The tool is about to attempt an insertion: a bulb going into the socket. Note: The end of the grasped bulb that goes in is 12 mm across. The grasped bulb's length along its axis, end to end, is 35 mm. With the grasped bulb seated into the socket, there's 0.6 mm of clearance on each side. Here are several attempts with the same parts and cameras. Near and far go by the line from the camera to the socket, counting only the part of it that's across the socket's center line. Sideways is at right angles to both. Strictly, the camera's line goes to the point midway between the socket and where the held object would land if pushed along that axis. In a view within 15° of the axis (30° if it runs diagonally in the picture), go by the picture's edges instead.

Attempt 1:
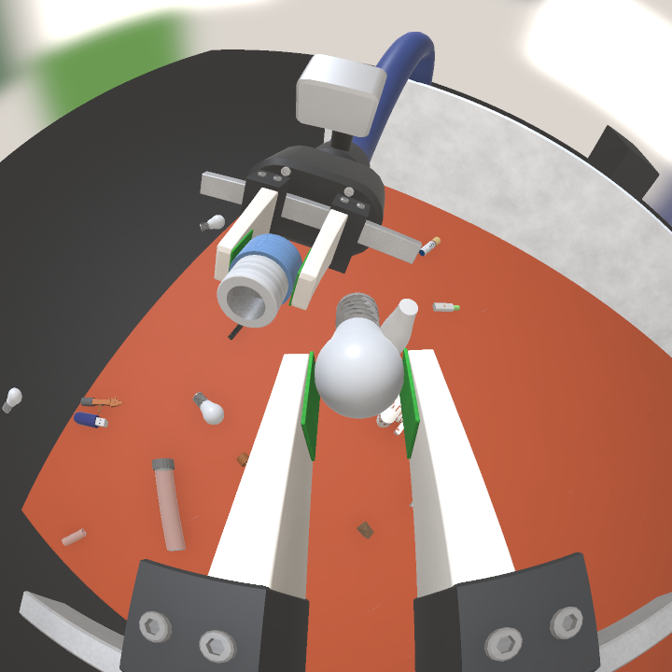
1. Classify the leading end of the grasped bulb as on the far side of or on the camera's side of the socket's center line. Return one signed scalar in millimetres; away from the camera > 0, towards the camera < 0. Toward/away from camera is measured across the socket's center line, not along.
-15
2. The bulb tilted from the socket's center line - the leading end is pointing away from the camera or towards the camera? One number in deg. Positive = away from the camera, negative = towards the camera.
4
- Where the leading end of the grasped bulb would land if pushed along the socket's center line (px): (357, 307)

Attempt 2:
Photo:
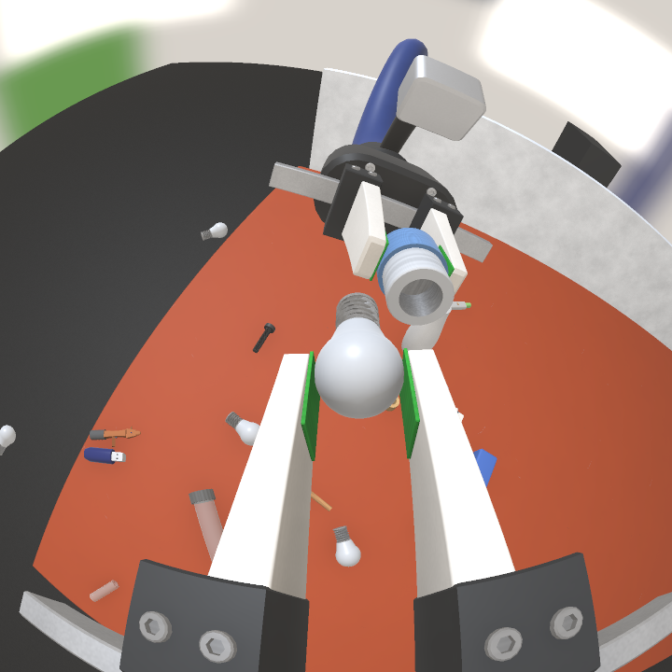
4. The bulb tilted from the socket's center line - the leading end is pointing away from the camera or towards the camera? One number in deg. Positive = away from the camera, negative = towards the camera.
0
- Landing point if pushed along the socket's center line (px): (356, 303)

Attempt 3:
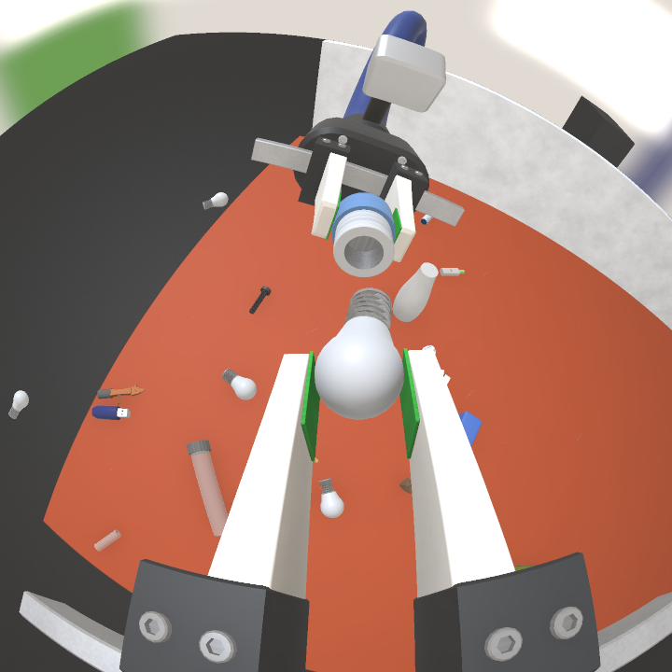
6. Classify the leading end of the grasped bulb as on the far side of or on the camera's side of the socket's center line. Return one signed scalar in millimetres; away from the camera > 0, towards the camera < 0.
2
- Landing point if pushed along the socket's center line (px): (369, 258)

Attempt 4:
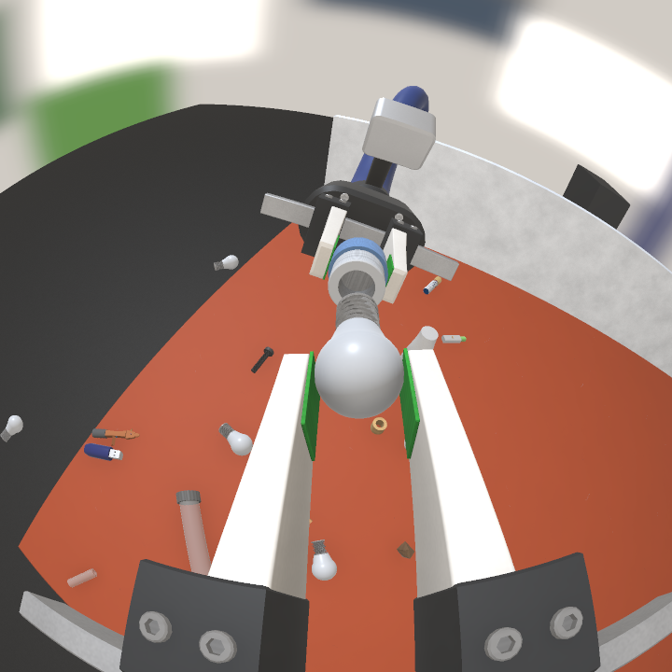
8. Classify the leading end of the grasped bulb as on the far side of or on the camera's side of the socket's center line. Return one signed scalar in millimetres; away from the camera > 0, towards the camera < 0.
-3
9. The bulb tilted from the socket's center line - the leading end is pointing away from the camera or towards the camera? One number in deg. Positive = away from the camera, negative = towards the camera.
-8
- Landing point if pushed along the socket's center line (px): (359, 279)

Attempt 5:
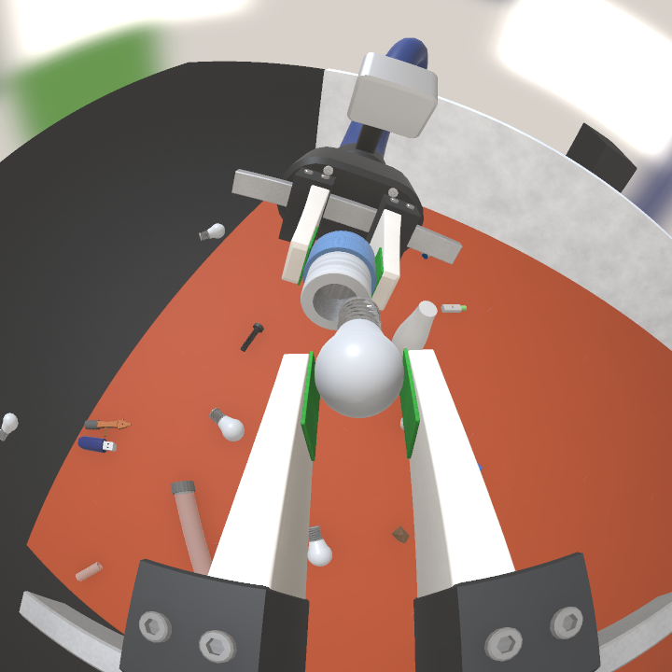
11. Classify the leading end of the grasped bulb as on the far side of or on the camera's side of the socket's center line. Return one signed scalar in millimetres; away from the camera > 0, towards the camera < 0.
2
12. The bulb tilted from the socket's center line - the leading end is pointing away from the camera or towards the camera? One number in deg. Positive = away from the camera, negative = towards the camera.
4
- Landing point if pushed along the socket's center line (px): (359, 311)

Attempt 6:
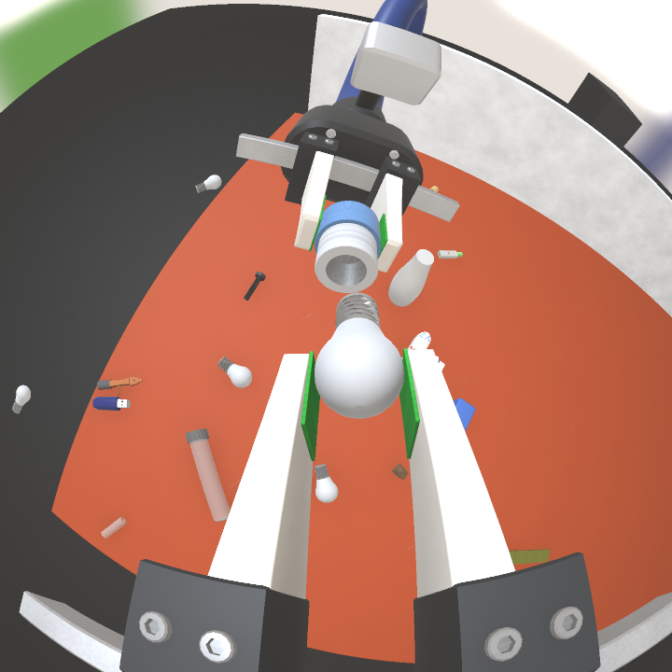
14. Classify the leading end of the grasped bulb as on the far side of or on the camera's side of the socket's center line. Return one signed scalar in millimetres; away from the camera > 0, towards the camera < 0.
0
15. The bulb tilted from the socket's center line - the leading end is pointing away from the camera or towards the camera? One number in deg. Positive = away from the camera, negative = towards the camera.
11
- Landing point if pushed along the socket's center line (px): (358, 270)
